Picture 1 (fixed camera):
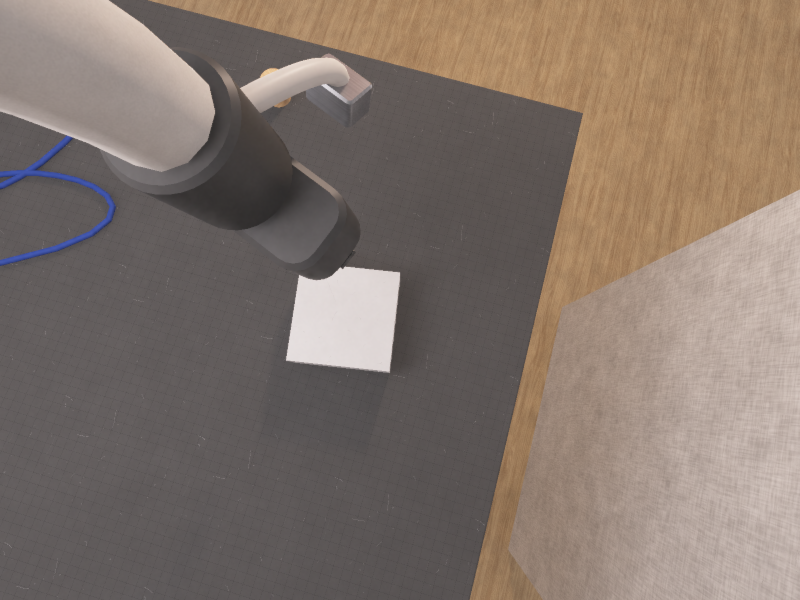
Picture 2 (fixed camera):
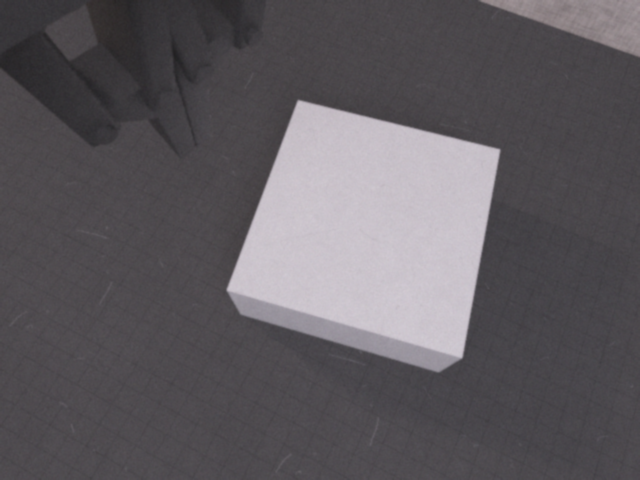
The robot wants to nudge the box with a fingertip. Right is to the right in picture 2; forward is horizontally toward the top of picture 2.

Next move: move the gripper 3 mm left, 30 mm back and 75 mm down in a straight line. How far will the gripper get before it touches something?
All the way
